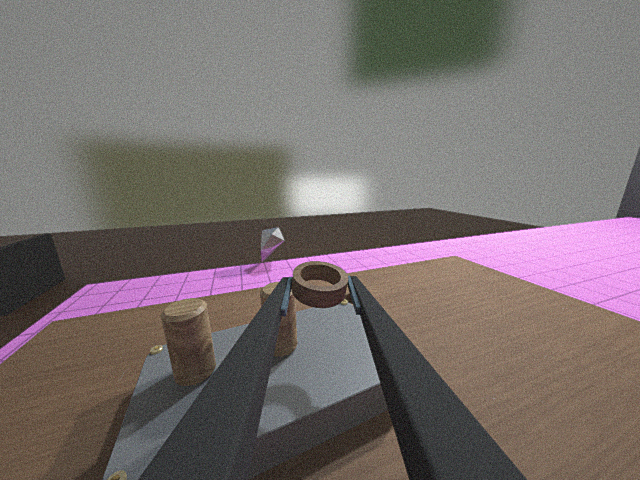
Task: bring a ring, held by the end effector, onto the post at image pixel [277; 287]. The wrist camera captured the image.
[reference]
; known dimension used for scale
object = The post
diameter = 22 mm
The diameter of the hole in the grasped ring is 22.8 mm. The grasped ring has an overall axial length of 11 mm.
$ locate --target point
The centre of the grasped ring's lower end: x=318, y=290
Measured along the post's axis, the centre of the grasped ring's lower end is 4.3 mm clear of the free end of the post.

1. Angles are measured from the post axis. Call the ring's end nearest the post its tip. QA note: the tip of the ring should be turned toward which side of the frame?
Right
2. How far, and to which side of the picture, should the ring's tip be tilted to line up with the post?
5.9° to the right
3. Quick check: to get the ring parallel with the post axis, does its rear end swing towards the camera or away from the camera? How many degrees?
Away, 8.1°
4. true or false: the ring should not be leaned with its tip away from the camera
true
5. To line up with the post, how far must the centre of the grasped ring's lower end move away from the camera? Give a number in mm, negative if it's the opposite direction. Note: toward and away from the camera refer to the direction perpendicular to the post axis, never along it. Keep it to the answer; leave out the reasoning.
15.3
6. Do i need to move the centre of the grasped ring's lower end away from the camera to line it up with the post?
Yes
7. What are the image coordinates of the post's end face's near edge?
x=276, y=294
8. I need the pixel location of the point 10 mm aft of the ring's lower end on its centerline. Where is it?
x=320, y=275
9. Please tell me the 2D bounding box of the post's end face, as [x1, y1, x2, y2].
[262, 281, 291, 294]
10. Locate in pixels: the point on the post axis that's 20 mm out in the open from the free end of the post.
x=275, y=257
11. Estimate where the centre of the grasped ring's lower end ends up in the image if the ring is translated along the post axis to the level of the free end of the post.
x=318, y=297
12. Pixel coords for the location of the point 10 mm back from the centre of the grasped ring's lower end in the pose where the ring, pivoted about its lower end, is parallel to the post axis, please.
x=318, y=274
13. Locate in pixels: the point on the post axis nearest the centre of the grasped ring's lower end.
x=277, y=281
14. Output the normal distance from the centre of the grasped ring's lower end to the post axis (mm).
28.8 mm
